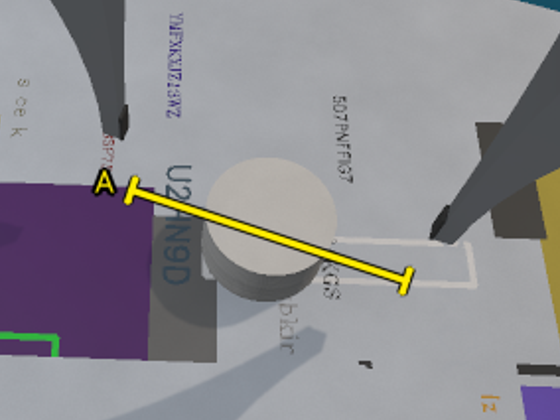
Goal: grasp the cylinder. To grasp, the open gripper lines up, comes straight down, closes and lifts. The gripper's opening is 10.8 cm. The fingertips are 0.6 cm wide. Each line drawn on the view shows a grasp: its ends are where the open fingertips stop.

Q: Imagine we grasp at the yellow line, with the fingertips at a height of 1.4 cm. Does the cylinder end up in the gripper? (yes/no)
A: yes
